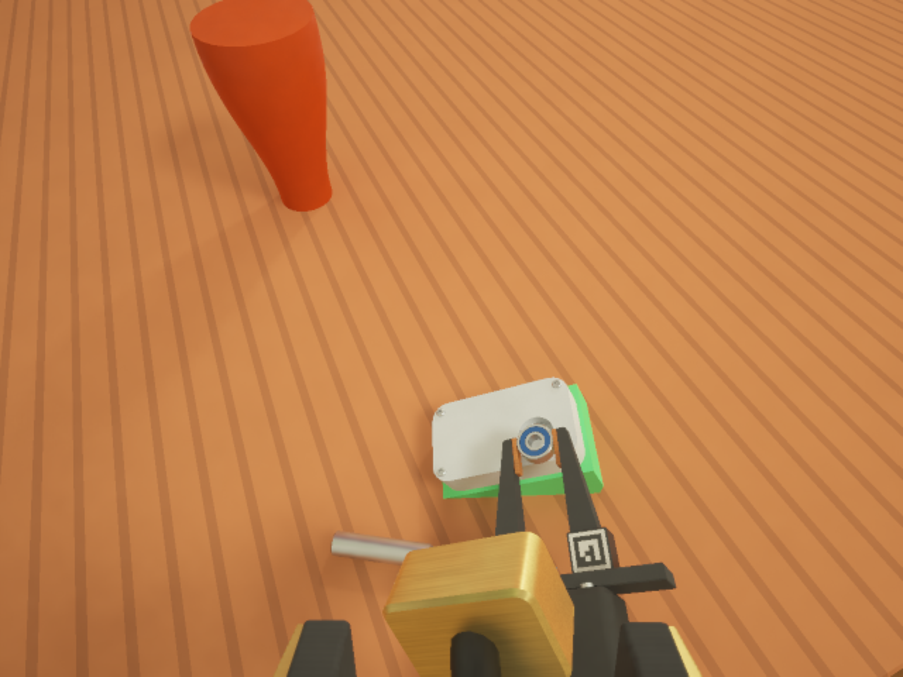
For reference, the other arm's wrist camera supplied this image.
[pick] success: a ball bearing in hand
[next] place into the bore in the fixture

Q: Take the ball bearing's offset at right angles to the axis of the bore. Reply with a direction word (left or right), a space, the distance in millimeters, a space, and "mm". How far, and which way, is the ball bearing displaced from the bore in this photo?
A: right 3.0 mm
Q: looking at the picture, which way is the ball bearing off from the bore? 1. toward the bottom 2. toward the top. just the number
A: 1
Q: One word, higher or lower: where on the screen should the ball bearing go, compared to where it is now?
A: higher
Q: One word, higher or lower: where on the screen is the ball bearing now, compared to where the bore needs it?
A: lower
